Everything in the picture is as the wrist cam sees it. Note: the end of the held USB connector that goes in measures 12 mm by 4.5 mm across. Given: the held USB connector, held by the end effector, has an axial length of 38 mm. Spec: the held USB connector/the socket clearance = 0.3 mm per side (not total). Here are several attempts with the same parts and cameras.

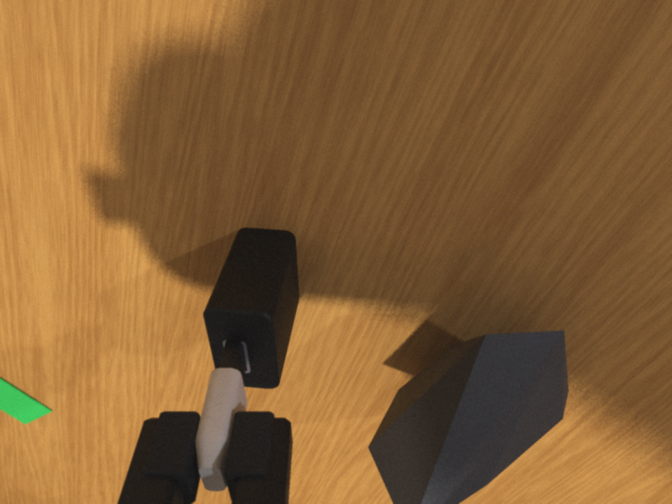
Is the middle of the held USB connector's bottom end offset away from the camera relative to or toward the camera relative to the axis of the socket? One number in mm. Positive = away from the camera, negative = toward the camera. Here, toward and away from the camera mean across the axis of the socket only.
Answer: -2

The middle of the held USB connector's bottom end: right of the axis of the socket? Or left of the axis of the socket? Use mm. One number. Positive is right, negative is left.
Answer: -1
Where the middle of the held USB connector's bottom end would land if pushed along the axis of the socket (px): (236, 352)
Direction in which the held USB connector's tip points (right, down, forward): [0.00, -0.63, 0.78]

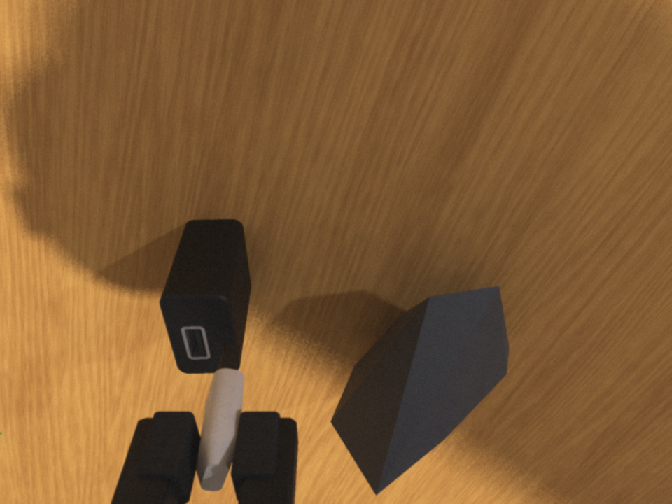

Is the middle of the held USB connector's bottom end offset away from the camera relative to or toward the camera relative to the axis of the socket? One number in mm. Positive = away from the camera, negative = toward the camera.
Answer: -3

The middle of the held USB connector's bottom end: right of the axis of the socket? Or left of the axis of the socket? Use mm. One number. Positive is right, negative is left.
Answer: 10
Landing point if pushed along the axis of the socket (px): (231, 342)
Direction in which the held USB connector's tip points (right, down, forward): [-0.08, -0.58, 0.81]

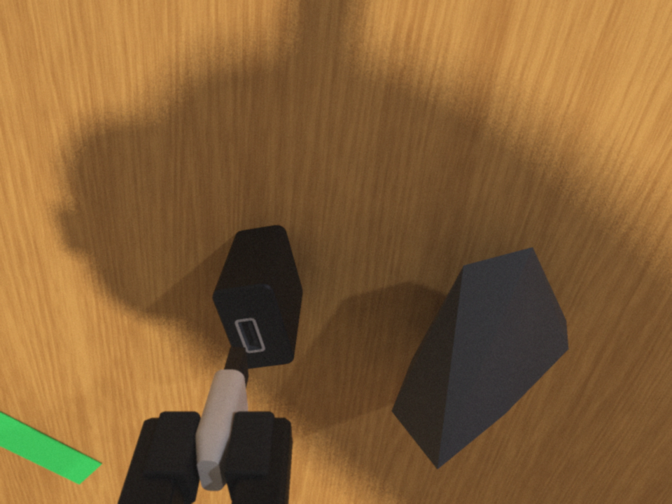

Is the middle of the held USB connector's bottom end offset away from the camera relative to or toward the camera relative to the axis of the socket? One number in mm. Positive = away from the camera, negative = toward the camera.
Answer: -4

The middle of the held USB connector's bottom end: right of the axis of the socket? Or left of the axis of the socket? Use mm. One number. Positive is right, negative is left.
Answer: -1
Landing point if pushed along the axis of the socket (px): (249, 325)
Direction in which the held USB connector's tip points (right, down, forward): [0.03, -0.52, 0.85]

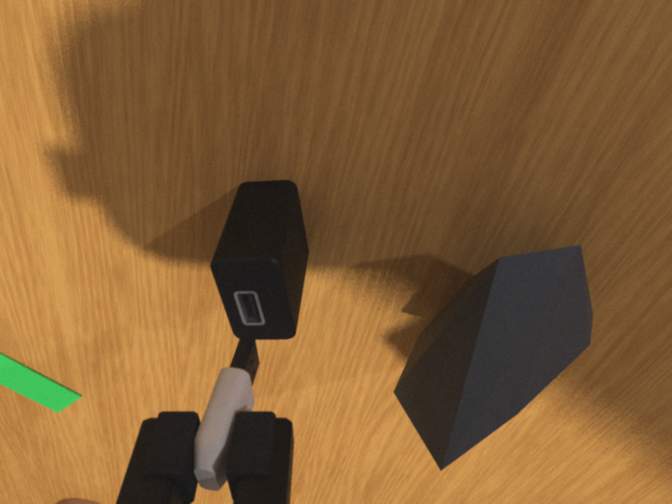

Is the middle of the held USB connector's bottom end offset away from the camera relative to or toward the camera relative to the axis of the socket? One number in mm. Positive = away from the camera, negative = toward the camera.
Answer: 8

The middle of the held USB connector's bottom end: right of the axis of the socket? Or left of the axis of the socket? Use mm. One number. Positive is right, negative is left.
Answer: 3
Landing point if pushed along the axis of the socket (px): (255, 327)
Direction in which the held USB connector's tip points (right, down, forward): [0.15, -0.68, 0.72]

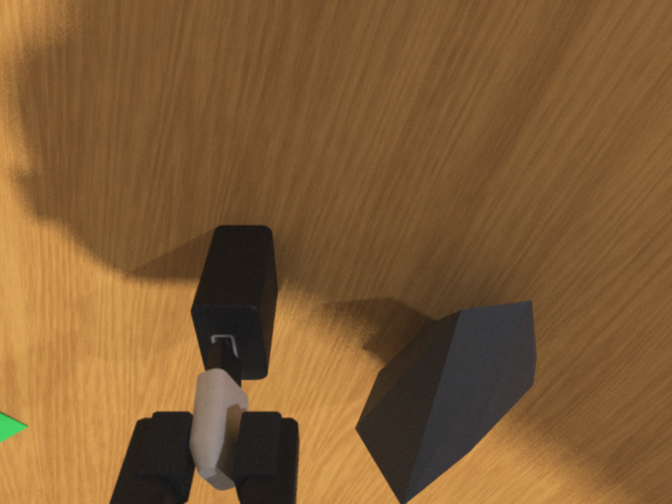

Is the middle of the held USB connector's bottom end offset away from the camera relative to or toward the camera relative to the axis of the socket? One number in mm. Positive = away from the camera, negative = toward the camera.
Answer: -4

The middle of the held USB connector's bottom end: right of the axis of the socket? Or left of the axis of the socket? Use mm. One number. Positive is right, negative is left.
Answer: 0
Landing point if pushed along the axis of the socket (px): (228, 342)
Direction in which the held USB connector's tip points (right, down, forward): [-0.11, -0.63, 0.77]

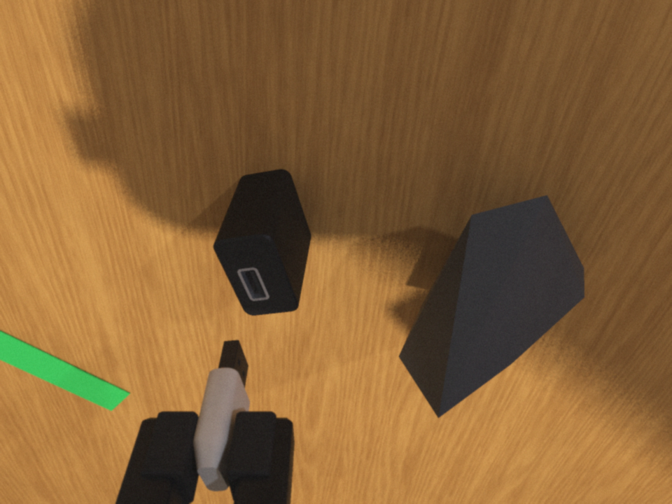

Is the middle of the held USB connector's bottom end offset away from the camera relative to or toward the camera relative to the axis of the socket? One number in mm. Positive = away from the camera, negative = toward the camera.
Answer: 3

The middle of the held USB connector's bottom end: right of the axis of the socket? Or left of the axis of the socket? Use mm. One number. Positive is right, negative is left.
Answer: 1
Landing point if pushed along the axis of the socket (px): (253, 291)
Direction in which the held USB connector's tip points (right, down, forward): [0.00, -0.63, 0.78]
